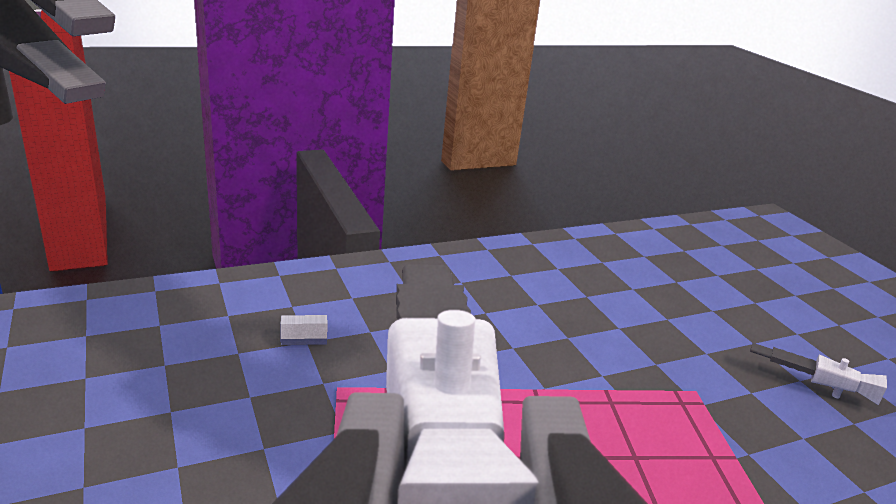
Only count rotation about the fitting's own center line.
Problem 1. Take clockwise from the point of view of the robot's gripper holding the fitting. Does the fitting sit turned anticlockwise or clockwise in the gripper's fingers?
Clockwise
